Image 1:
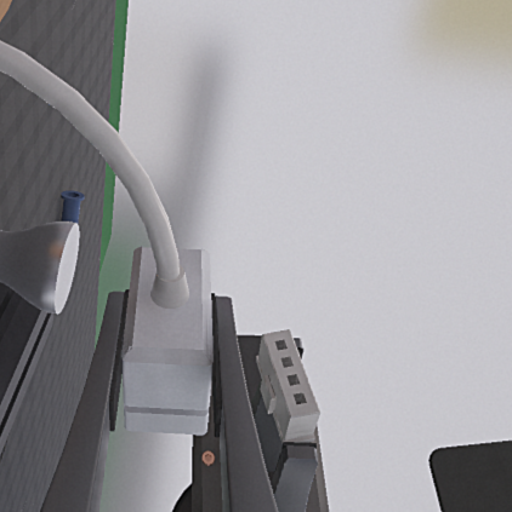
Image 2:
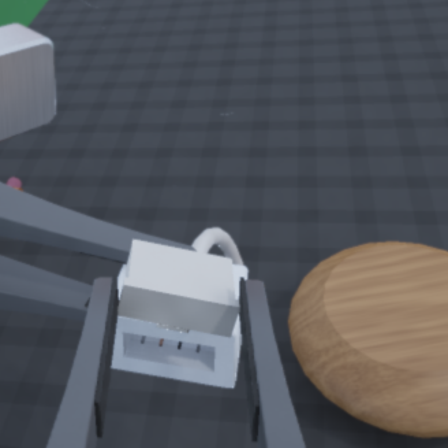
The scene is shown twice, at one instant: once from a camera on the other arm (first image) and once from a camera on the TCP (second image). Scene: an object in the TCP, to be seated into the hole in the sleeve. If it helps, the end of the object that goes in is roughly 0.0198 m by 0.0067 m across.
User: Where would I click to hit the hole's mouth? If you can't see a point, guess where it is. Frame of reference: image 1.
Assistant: [167, 370]
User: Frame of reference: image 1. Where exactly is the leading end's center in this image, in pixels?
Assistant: [290, 370]
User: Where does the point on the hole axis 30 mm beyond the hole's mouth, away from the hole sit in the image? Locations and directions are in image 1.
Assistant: [165, 446]
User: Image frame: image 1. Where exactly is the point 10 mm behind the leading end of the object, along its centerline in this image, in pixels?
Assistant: [285, 390]
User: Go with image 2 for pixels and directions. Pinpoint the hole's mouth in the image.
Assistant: [168, 352]
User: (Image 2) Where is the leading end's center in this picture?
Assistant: [178, 261]
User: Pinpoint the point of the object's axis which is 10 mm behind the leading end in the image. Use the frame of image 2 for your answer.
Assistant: [178, 295]
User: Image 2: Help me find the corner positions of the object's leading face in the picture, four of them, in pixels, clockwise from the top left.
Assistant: [133, 238], [231, 258], [223, 284], [126, 265]
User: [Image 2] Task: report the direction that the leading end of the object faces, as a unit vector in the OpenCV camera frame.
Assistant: [0.05, -0.41, 0.91]
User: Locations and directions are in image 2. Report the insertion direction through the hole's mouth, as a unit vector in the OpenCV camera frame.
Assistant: [0.23, -0.44, 0.87]
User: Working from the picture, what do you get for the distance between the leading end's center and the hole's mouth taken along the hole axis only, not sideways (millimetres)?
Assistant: 2.0 mm
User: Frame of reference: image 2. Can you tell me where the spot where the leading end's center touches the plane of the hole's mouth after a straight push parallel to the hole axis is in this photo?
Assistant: [180, 255]
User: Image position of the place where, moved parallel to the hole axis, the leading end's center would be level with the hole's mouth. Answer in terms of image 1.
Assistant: [291, 365]
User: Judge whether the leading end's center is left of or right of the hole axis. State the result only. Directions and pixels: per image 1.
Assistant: Right
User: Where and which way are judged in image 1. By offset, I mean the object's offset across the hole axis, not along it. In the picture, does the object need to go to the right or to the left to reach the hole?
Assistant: It needs to go to the left.
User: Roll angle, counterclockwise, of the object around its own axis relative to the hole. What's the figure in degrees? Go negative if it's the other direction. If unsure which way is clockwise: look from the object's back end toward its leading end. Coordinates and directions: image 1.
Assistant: -13
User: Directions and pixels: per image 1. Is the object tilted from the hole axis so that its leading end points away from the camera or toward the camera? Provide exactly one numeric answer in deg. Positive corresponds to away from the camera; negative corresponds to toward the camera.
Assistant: -11
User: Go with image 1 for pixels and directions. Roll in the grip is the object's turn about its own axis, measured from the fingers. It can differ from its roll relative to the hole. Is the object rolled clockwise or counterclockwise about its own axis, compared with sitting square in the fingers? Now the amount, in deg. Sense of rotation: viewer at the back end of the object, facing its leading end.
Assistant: Clockwise, 13°
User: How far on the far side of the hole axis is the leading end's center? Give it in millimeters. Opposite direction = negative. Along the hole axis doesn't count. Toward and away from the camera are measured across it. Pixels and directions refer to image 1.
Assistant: 6.9
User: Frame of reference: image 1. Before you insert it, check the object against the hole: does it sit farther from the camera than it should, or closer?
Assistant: Farther
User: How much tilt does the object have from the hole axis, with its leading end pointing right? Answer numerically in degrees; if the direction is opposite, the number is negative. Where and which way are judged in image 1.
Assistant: -1
